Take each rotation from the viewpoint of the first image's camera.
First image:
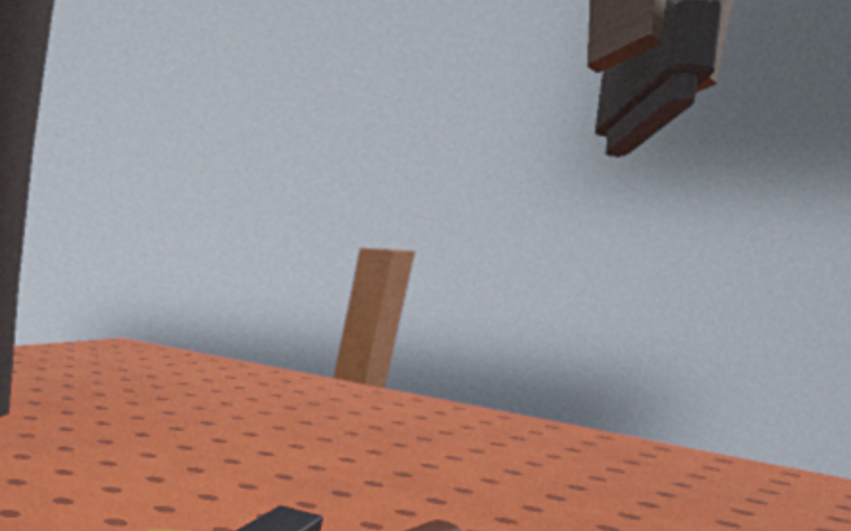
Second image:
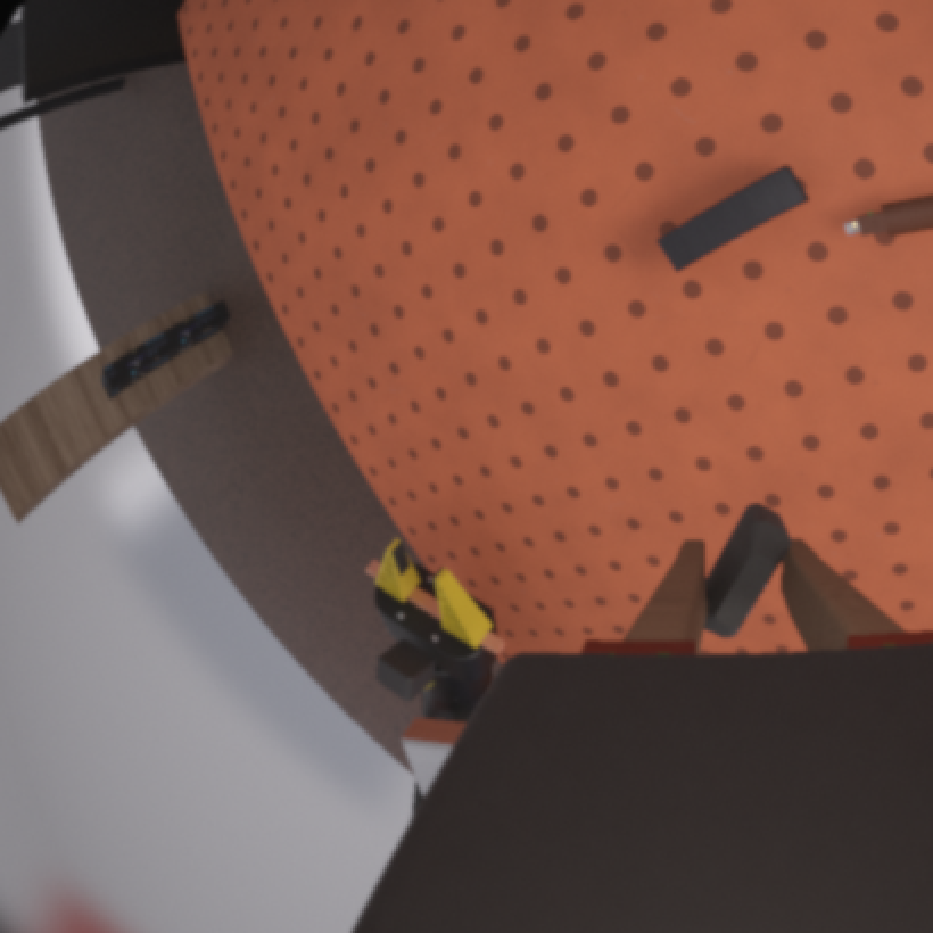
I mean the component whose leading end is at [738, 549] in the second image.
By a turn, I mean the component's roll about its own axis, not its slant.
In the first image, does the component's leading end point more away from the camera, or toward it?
toward

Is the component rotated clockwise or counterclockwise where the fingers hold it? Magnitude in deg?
28° counterclockwise
